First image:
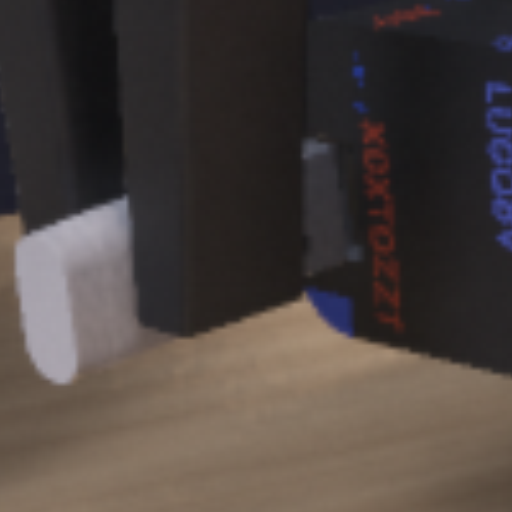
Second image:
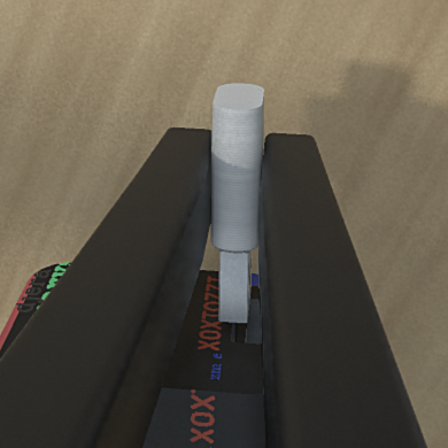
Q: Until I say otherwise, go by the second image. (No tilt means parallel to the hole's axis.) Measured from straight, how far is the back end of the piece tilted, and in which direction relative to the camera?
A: 3°, away from the camera

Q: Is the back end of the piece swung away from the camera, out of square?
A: Yes

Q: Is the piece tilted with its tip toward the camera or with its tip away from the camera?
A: It's tilted 3° with its tip toward the camera.

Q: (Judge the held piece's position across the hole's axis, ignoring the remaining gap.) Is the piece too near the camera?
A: Yes

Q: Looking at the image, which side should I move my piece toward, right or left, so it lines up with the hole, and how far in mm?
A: Right, 2.1 mm
